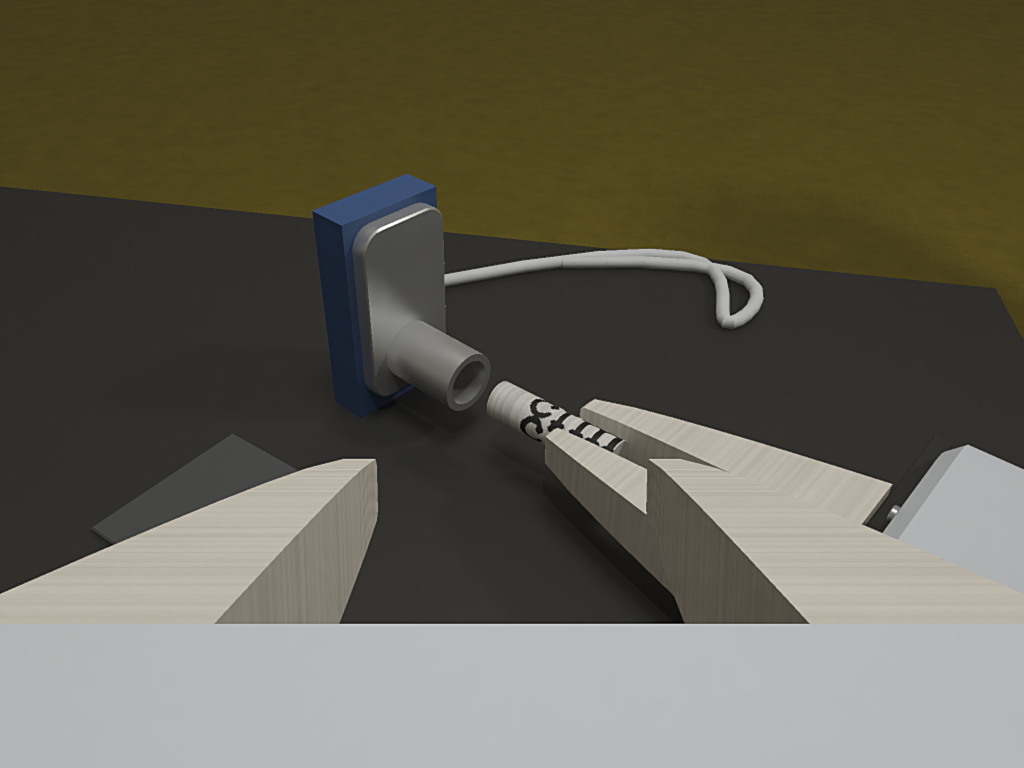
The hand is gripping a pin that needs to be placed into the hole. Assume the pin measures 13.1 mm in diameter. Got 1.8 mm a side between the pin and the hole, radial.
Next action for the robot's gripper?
Swing the pin's rear end 2° down in the image and 2° toward the camera, pivoting on its tip. Move the pin 1.8 mm away from the camera. Then push it straight in.
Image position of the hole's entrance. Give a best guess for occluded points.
[469, 382]
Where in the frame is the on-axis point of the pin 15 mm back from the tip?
[534, 417]
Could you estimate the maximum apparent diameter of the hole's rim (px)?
47 px
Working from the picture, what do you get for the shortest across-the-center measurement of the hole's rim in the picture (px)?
26 px
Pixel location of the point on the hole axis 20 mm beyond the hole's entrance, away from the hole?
[511, 407]
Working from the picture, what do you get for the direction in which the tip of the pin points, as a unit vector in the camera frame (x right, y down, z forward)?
[-0.78, -0.39, 0.49]
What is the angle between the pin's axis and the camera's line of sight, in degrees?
61°
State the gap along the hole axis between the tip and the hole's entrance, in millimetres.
15.2 mm
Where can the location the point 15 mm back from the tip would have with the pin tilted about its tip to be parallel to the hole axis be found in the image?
[532, 418]
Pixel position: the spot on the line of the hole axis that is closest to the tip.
[501, 401]
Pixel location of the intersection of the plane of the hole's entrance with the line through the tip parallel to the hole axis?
[466, 380]
